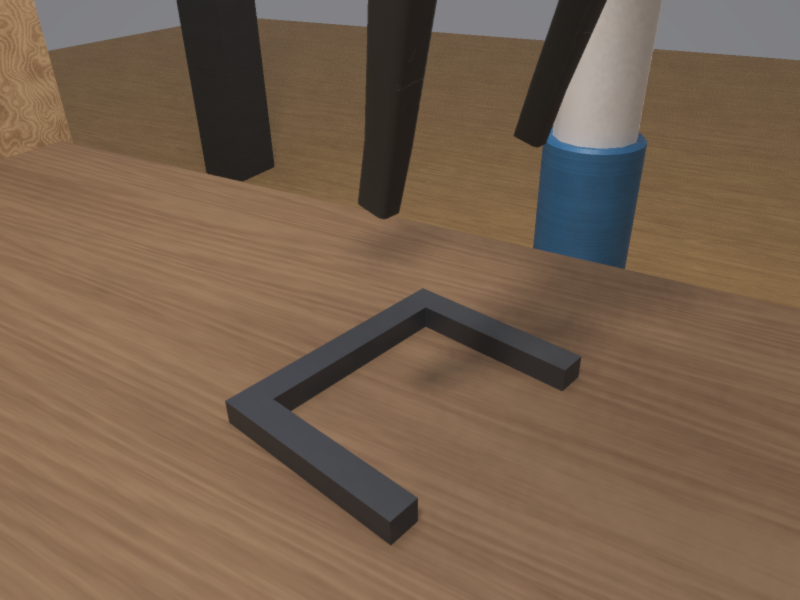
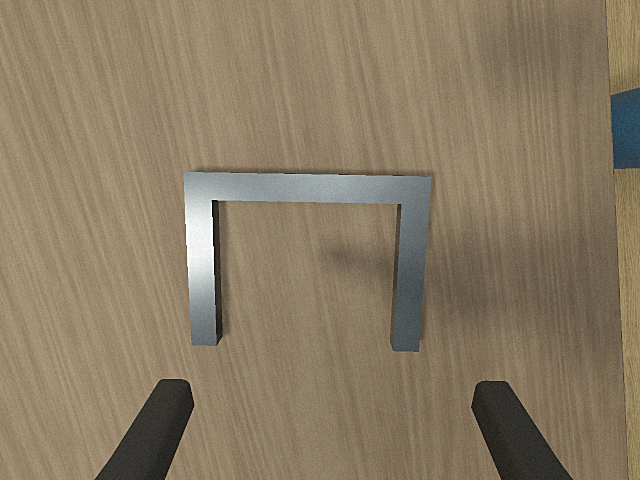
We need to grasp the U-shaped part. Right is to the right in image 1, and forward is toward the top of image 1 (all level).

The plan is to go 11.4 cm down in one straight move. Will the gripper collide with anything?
Yes.
